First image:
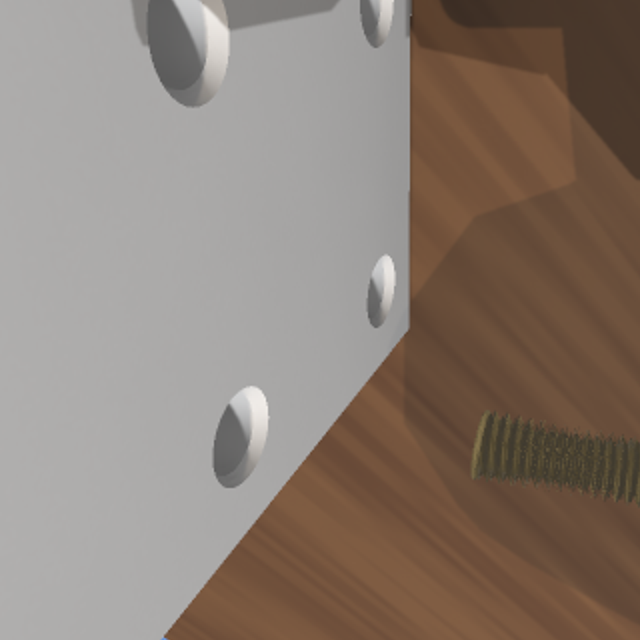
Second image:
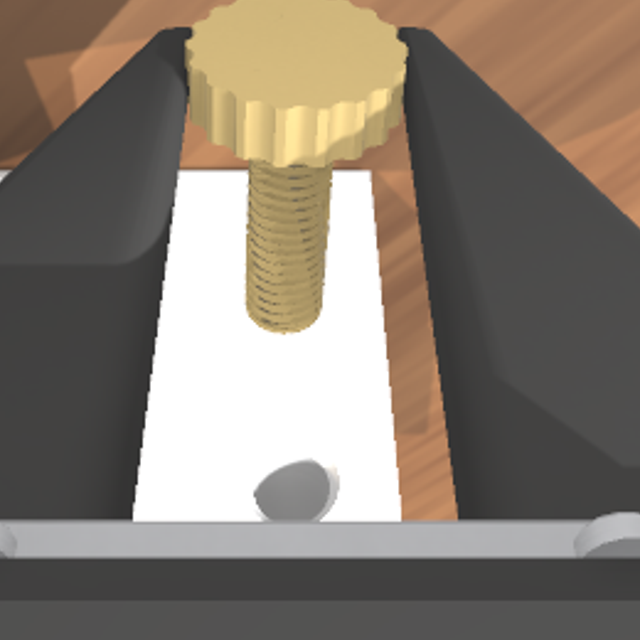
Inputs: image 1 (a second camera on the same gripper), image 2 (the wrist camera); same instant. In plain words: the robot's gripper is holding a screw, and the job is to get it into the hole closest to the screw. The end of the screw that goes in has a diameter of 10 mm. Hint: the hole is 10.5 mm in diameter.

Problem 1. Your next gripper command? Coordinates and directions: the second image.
Swing the screw's rear end 2.5° to the left and 3.3° nearer to the camera, pivoting on its leading end. Move the screw 1 mm to the right and 6 mm nearer to the camera. Then push it straight in.
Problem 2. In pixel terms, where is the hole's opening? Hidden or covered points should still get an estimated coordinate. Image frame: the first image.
[242, 437]
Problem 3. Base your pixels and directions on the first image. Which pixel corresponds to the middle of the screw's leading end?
[478, 444]
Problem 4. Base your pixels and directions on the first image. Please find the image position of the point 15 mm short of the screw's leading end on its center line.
[588, 463]
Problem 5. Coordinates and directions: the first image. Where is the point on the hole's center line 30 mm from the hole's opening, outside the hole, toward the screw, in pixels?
[482, 477]
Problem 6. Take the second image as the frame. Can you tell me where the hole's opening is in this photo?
[291, 481]
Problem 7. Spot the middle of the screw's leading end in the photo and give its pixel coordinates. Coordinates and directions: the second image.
[283, 306]
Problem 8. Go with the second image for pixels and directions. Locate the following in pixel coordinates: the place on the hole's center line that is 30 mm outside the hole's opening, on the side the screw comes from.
[290, 332]
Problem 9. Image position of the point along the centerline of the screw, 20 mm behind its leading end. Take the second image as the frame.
[289, 181]
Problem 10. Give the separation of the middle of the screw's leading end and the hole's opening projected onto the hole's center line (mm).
28
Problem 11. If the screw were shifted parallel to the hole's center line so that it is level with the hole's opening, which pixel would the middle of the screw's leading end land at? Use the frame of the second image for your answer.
[284, 442]
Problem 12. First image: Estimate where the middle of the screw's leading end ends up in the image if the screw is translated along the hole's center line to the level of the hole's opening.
[264, 407]
